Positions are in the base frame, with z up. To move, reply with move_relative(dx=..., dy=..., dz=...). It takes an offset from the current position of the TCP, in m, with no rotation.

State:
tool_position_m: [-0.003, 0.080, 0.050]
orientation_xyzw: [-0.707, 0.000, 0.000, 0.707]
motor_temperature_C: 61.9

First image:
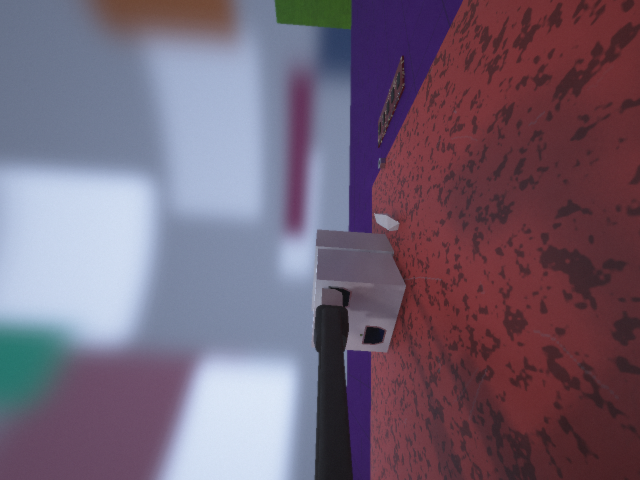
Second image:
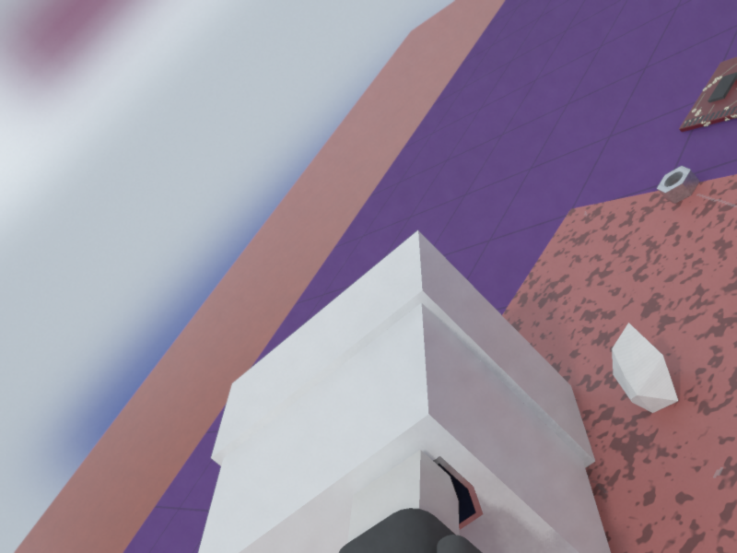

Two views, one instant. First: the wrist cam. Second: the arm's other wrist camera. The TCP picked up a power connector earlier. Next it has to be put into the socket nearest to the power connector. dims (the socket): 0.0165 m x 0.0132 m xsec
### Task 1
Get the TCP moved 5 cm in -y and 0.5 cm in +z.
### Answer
move_relative(dx=0.000, dy=-0.050, dz=0.005)
